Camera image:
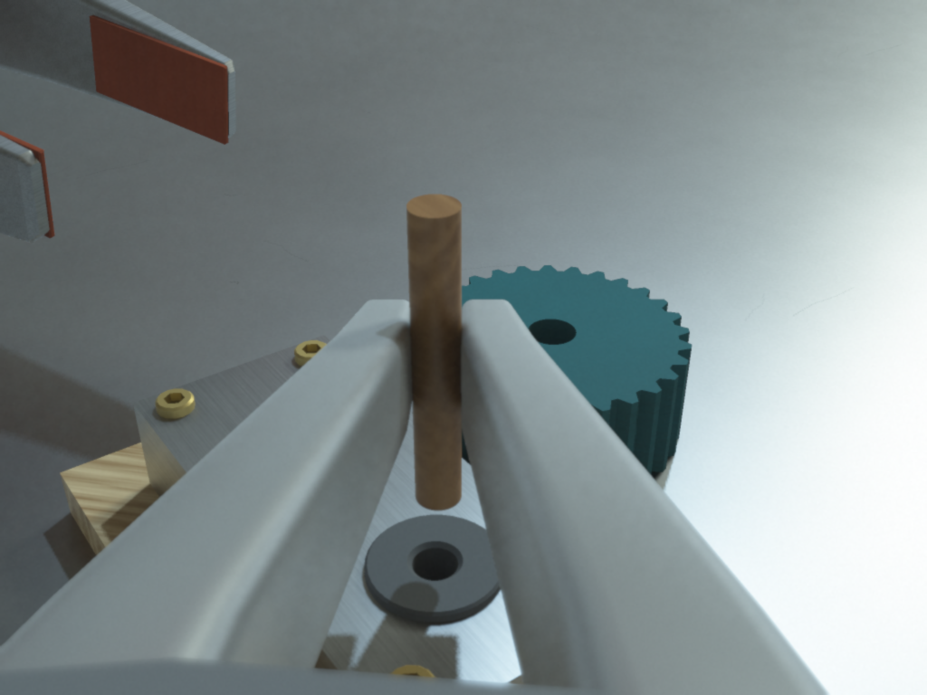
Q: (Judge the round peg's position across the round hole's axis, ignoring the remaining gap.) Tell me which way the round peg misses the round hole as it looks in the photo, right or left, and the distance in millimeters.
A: Right, 0.6 millimeters
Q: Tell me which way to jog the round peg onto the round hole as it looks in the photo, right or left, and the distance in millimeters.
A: Left, 0.6 millimeters
